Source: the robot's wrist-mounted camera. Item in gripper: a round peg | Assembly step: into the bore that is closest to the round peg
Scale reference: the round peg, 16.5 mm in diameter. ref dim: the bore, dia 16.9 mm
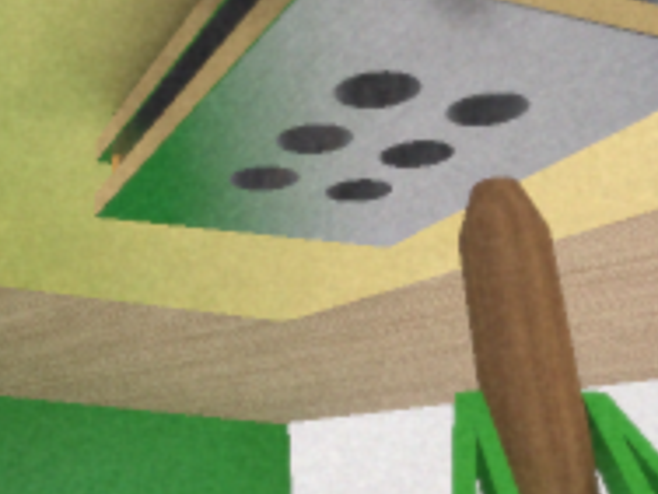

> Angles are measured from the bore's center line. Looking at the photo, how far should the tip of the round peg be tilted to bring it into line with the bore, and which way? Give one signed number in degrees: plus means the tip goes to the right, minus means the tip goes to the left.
2°
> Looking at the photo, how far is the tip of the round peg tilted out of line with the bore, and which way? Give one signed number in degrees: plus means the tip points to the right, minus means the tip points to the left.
-2°
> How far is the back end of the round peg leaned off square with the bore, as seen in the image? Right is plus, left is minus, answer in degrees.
2°
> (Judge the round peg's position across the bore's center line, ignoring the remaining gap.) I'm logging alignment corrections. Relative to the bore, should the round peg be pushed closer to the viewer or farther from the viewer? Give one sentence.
It should be pushed farther from the viewer.
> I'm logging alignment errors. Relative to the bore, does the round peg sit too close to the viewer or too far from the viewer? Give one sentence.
It sits too close to the viewer.
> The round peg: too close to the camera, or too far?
Too close
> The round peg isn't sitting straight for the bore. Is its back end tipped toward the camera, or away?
Toward
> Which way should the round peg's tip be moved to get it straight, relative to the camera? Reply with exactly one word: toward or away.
toward
